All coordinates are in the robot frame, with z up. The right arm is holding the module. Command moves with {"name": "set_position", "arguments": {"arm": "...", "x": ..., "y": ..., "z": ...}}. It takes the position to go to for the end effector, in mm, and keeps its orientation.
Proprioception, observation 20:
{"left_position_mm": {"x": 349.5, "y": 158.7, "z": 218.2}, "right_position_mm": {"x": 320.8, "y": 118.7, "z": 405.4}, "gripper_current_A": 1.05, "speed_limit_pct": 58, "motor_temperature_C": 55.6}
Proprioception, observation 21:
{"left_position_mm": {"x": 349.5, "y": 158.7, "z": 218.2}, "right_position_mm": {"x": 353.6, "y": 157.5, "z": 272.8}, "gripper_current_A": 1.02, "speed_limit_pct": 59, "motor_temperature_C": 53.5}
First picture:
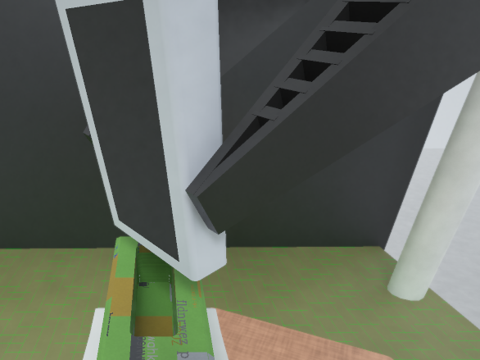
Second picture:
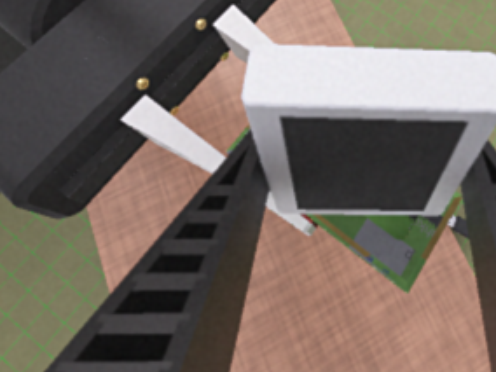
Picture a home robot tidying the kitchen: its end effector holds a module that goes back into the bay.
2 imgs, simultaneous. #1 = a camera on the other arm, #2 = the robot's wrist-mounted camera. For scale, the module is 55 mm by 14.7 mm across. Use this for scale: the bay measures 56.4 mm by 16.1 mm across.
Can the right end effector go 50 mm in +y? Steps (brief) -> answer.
Now at {"x": 353.6, "y": 157.5, "z": 272.8}
Move by {"x": 0.0, "y": 50.0, "z": 0.0}
x: 353.6 + 0.0 = 353.6
y: 157.5 + 50.0 = 207.5
z: 272.8 + 0.0 = 272.8
Answer: {"name": "set_position", "arguments": {"arm": "right", "x": 353.6, "y": 207.5, "z": 272.8}}
